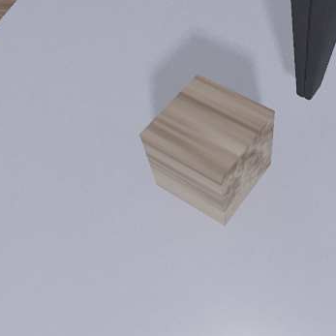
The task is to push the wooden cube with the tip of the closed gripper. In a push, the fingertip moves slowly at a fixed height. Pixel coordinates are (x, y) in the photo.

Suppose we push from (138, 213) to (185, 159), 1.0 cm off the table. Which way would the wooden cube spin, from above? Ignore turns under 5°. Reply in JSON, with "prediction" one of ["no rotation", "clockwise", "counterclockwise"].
{"prediction": "clockwise"}
